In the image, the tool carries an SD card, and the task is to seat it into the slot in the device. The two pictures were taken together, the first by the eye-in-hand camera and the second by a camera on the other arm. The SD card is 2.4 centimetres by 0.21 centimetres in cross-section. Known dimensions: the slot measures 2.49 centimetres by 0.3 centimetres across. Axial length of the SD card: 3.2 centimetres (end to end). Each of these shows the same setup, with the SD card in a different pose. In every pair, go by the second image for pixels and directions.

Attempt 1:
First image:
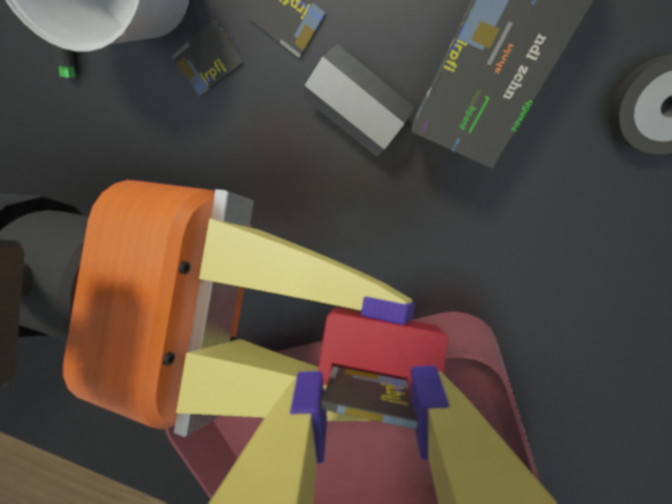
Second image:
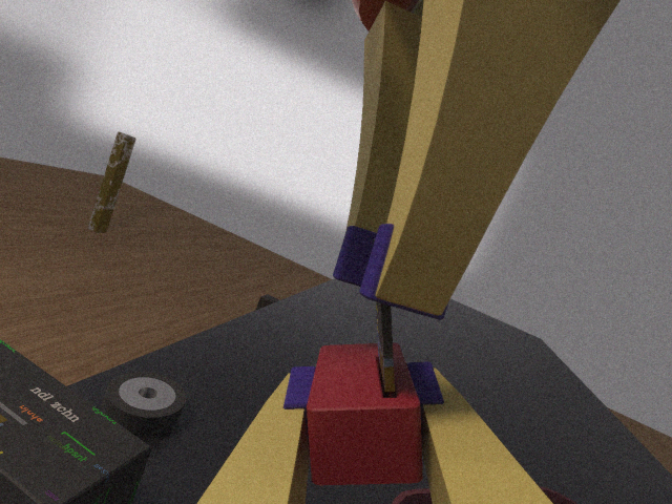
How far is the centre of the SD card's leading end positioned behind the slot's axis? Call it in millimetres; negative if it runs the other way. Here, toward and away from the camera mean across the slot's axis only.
0.0
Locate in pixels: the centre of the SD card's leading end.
[385, 370]
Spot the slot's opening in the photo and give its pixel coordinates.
[385, 373]
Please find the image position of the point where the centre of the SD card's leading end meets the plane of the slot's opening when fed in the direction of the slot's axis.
[385, 373]

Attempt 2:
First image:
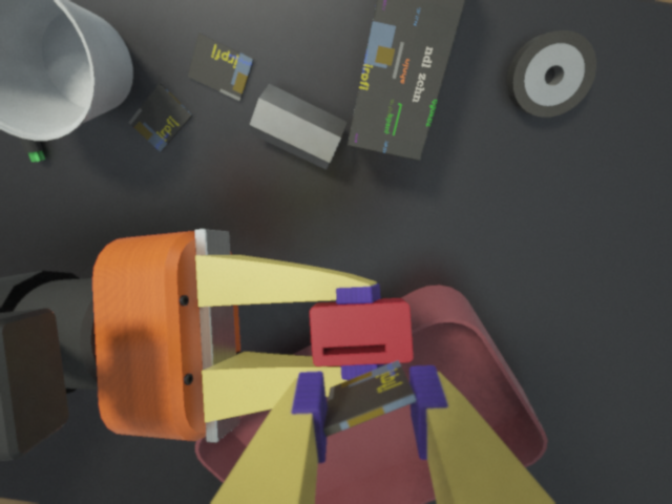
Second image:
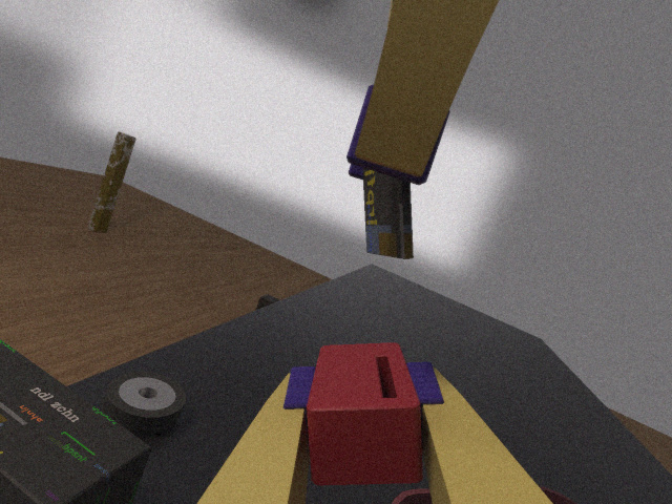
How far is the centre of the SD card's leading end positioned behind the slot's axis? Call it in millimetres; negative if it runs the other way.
4.0
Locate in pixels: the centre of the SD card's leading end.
[387, 255]
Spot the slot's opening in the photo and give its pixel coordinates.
[385, 373]
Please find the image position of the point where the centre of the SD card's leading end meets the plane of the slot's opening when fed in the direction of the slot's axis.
[392, 367]
